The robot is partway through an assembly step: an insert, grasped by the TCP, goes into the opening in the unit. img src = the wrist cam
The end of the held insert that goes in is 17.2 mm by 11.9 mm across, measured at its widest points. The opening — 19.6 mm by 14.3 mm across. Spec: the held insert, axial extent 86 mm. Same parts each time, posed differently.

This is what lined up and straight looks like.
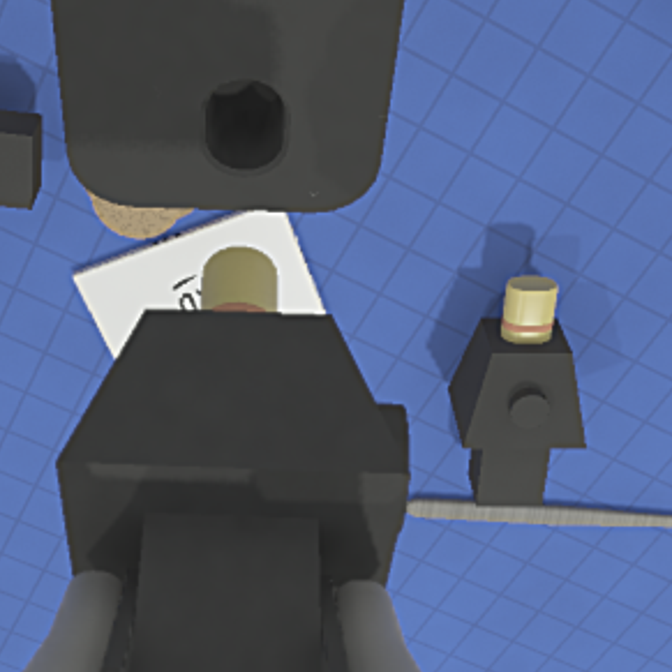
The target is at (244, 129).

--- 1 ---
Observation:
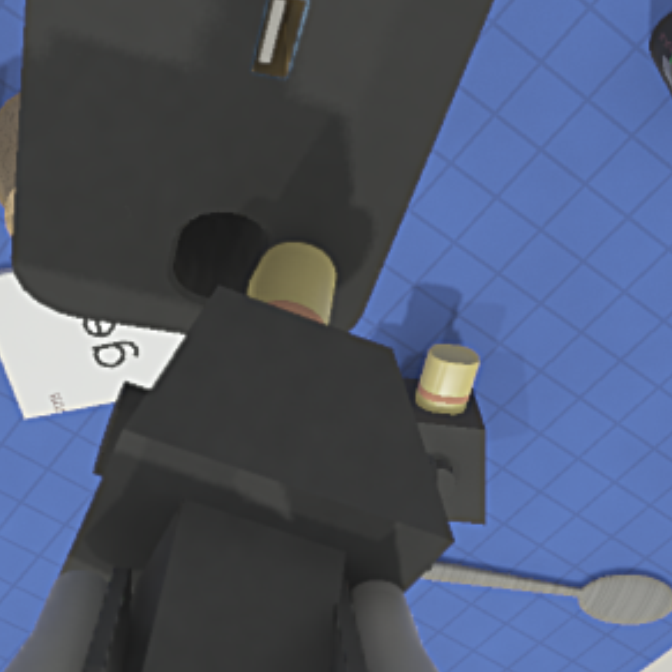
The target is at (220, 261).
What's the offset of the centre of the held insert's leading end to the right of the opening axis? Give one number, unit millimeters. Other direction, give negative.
11.4
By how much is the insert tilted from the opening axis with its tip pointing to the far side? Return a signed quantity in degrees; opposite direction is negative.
1
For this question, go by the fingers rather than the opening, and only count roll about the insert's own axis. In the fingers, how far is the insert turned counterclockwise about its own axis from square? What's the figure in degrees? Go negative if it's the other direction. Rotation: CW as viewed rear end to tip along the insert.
-17
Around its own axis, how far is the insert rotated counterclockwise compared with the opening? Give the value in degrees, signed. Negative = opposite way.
-8
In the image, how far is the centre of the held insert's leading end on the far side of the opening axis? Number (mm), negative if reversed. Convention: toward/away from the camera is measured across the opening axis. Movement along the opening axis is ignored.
0.4
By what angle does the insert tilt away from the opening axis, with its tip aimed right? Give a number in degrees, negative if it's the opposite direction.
8
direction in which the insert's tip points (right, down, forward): [0.17, -0.78, 0.60]
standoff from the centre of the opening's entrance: 3.0 mm

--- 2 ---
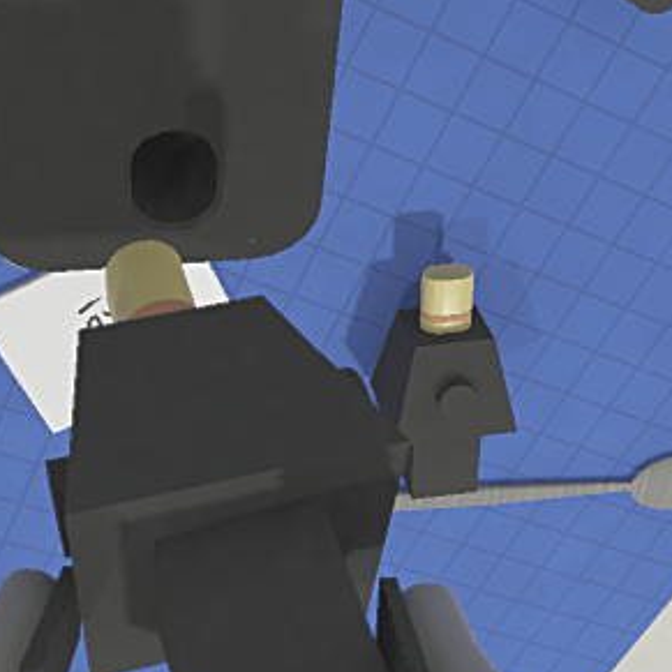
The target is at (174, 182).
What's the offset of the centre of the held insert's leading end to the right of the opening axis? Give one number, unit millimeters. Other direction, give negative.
-6.9
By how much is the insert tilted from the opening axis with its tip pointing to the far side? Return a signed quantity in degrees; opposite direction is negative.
-2
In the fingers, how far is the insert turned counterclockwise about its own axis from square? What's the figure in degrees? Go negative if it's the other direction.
0
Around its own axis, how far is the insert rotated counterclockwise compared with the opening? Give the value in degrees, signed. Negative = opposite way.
0
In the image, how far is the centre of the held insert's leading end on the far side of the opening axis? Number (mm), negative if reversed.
0.5
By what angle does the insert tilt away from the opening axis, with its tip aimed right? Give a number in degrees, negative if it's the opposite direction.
-9
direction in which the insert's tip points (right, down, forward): [-0.27, -0.78, 0.57]
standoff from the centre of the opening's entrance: 21.2 mm

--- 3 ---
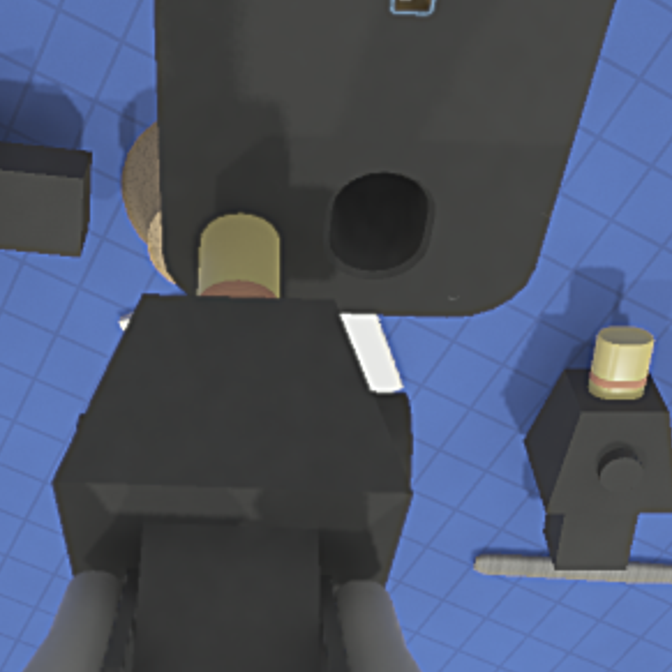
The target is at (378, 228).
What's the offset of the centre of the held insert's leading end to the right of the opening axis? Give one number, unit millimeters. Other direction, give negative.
-21.0
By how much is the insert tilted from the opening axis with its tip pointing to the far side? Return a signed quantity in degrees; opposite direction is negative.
-7
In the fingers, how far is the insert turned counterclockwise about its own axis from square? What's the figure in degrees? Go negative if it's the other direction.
0
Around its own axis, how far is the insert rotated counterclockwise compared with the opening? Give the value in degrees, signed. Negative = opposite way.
0
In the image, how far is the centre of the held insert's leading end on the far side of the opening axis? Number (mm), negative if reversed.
2.9
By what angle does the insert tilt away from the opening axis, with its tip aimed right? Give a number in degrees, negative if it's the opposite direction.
0
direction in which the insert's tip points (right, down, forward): [0.03, -0.85, 0.52]
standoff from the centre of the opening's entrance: 1.1 mm

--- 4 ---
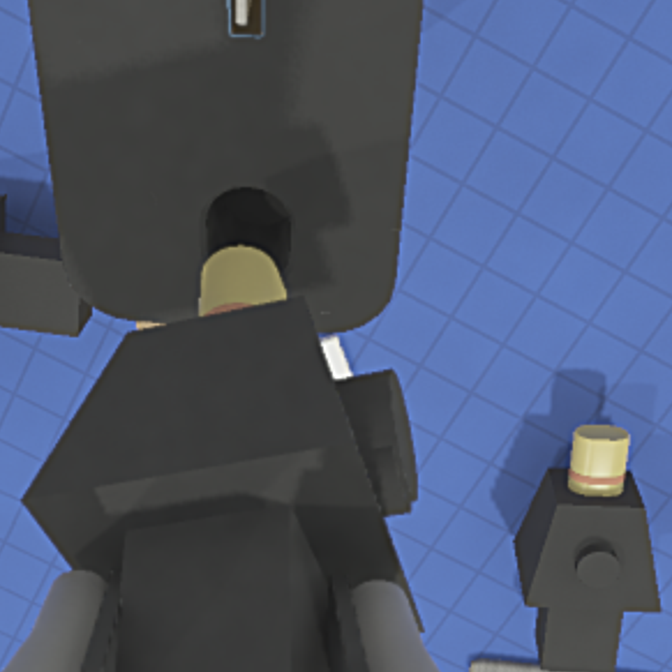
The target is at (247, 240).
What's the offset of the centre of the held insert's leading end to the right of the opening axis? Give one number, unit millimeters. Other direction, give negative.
0.9
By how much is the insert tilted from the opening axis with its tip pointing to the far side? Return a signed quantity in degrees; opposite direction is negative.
-6
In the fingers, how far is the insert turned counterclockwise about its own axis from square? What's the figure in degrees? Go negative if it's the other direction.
19
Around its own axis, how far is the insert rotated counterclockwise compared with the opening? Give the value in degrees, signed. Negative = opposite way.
16
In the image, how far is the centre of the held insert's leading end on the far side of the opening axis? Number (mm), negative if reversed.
-1.9
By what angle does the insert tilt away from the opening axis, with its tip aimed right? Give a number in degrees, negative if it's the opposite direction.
-6
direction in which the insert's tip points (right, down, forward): [0.03, -0.77, 0.63]
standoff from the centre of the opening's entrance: 14.8 mm

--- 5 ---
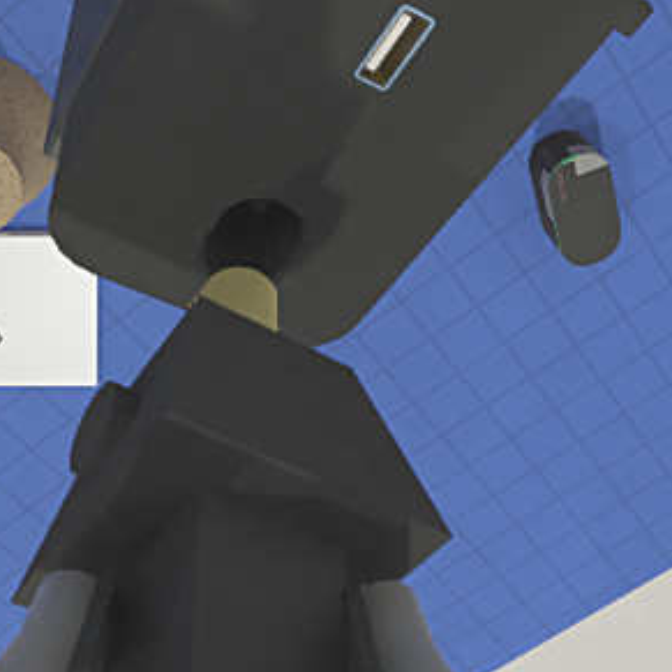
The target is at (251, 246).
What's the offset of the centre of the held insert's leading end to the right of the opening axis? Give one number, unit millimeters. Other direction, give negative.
-3.1
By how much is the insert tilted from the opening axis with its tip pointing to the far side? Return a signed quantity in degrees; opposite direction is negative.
5
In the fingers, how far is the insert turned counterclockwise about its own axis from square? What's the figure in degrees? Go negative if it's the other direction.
-30
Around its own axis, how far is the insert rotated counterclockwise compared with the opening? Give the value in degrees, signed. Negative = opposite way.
-4
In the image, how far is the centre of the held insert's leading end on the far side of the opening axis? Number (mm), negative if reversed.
2.2
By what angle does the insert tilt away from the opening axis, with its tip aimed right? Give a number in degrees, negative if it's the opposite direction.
0
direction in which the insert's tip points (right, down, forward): [0.02, -0.72, 0.69]
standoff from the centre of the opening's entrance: 11.7 mm
